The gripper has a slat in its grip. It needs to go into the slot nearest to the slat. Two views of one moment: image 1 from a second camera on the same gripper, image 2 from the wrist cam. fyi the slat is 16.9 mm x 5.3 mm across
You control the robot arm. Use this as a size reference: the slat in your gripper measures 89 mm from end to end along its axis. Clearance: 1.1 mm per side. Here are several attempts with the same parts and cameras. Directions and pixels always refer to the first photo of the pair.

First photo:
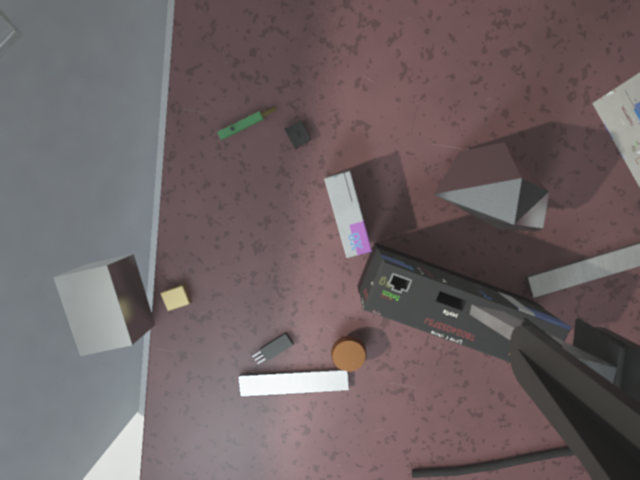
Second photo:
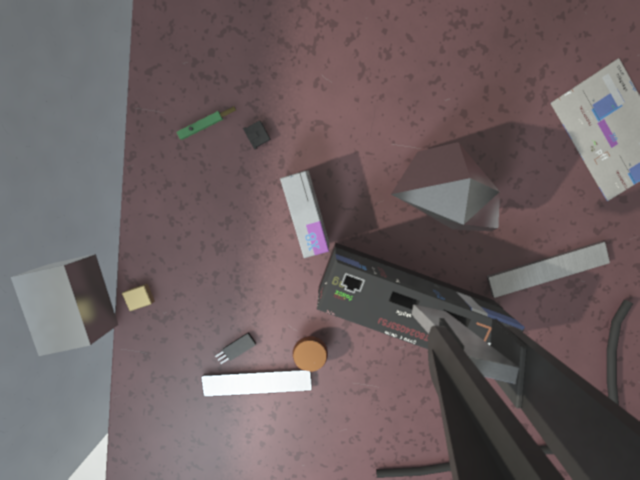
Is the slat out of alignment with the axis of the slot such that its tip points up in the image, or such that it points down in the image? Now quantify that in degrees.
8° down

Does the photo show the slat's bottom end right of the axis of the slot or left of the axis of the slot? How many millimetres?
4.1 mm right

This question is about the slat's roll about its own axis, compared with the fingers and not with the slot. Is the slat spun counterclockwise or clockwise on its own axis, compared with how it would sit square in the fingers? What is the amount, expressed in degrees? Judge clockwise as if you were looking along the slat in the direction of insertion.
12° clockwise

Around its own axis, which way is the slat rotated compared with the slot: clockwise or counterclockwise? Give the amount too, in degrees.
8° counterclockwise
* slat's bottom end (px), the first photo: (486, 312)

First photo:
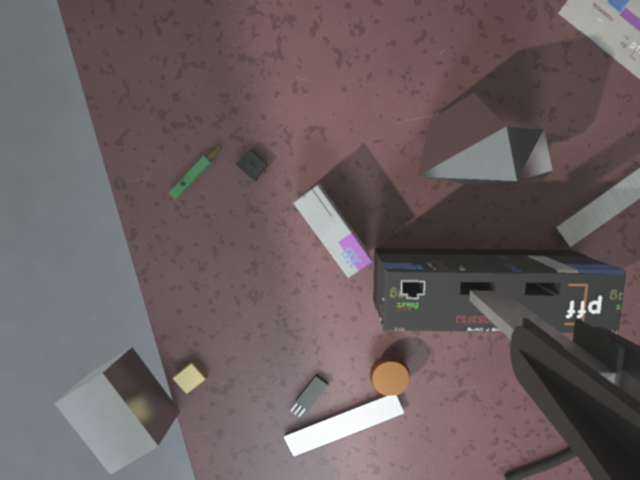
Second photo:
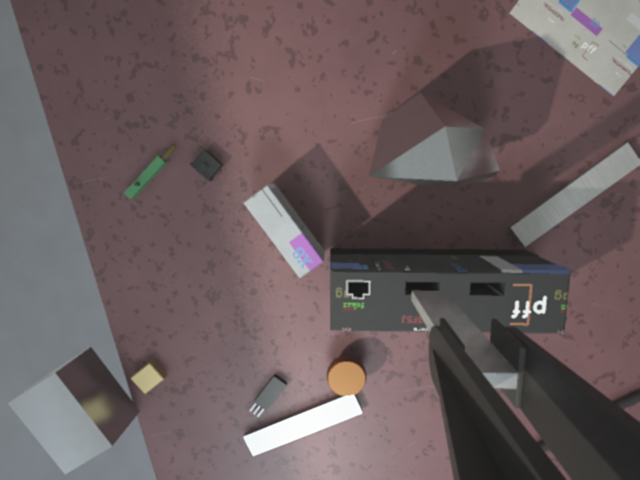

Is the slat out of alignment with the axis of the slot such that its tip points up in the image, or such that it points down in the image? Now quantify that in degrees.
0°

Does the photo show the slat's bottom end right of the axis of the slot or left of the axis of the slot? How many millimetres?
0.0 mm

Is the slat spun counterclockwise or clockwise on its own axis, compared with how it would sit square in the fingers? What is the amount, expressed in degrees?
0°

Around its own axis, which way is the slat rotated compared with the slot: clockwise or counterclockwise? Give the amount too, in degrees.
0°
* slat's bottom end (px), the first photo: (486, 295)

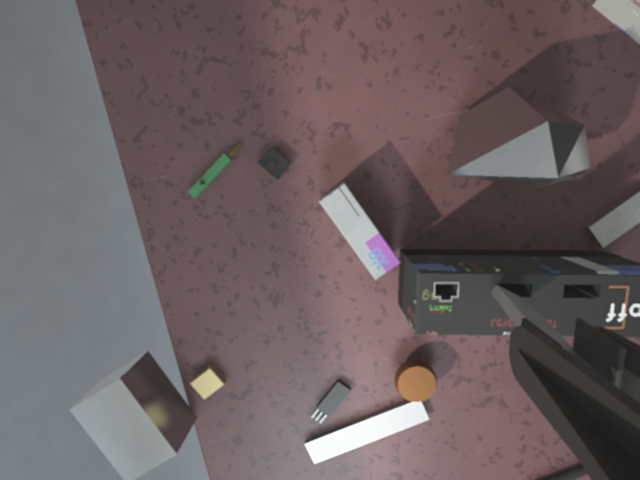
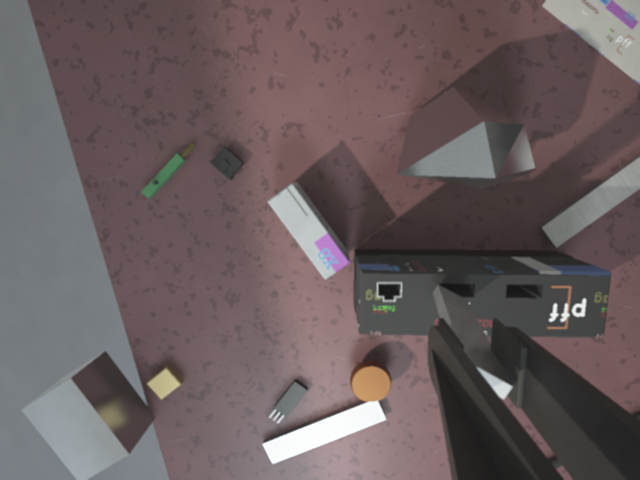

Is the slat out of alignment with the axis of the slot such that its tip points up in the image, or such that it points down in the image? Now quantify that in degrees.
0°

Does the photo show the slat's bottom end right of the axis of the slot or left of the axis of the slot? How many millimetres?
4.8 mm left

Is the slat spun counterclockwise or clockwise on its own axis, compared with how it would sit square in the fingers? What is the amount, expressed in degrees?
27° clockwise

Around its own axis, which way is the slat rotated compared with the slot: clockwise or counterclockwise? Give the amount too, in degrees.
27° clockwise
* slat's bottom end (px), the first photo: (508, 296)
